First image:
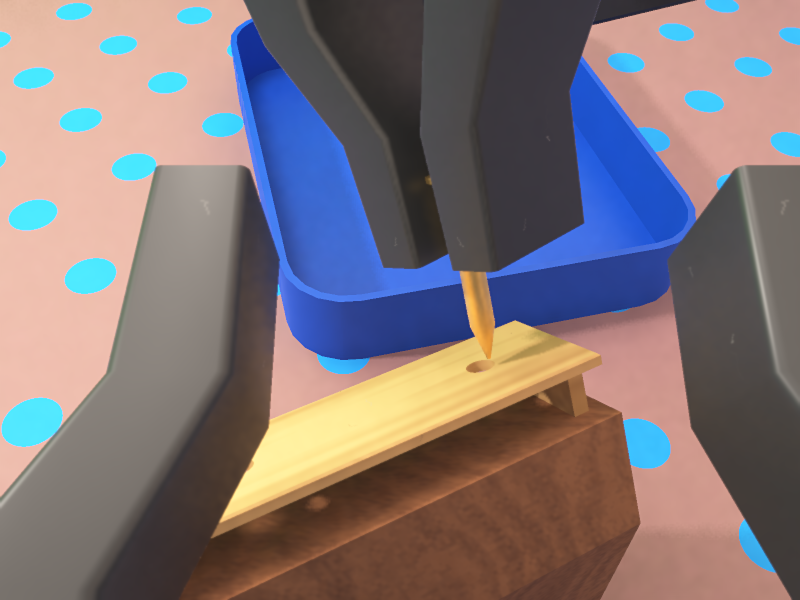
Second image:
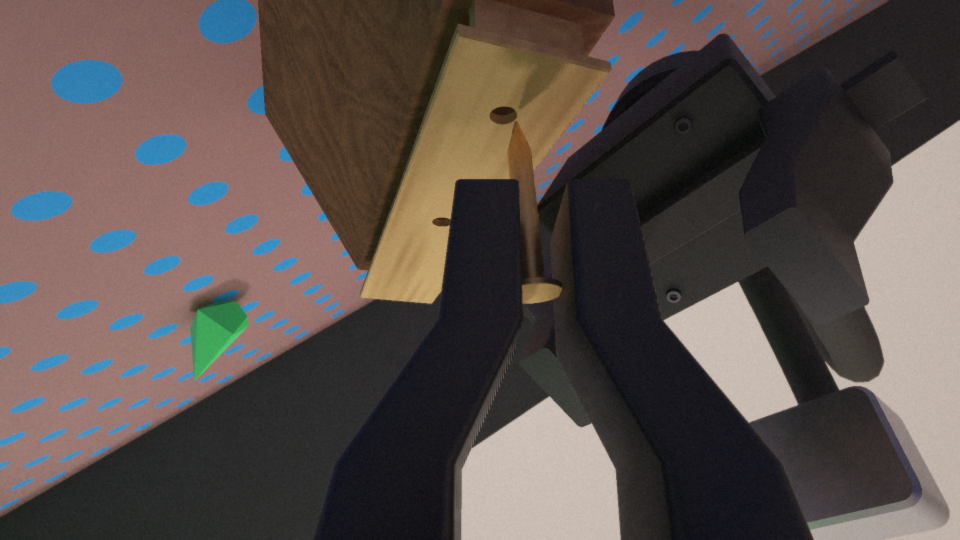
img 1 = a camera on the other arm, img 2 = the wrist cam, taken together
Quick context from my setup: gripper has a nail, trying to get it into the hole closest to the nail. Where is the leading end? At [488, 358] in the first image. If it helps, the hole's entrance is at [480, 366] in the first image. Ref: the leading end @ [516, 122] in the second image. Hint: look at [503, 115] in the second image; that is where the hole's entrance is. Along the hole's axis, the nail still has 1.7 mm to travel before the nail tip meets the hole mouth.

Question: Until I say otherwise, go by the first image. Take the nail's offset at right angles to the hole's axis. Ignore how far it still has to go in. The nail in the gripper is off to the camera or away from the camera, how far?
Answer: To the camera, 1.5 mm.
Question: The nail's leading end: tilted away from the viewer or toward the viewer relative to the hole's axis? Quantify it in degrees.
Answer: 1.5° away
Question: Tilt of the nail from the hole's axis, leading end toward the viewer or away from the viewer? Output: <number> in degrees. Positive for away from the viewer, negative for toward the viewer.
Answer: +1.5
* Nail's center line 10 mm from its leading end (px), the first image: [478, 305]
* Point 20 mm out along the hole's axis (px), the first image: [456, 259]
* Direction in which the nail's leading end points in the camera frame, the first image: [0.21, 0.92, 0.33]
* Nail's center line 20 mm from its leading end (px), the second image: [525, 219]
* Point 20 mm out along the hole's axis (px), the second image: [507, 211]
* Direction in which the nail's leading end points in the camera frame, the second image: [-0.06, -0.92, 0.38]
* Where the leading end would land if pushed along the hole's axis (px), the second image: [515, 114]
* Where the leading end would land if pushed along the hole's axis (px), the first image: [490, 367]
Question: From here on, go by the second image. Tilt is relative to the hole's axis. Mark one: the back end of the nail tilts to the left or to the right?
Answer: right
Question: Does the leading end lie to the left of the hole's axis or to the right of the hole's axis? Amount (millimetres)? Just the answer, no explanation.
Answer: 2.3 mm right
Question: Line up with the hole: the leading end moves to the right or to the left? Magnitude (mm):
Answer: 2.3 mm left
